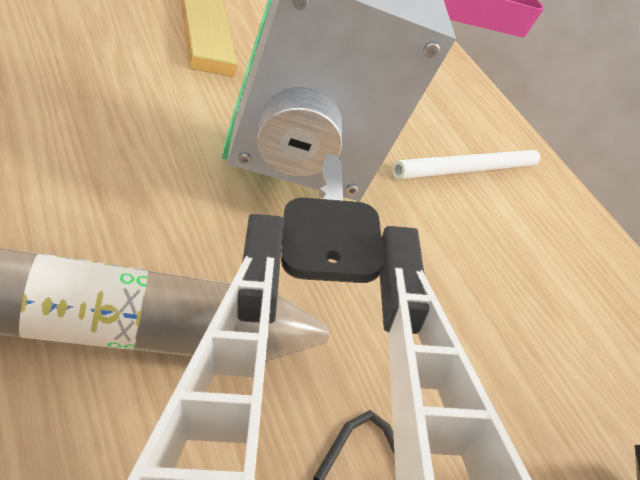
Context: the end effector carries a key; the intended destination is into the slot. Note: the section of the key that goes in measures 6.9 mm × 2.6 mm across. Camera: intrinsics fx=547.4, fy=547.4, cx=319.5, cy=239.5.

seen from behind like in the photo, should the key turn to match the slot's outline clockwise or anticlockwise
clockwise

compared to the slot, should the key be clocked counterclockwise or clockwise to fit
clockwise

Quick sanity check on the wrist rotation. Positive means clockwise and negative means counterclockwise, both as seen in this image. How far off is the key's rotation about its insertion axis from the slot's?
-14°

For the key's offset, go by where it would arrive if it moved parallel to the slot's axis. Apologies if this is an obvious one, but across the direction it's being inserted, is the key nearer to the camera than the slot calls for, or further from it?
nearer

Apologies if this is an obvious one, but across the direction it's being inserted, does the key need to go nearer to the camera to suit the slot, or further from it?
further

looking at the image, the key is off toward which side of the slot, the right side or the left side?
the right side
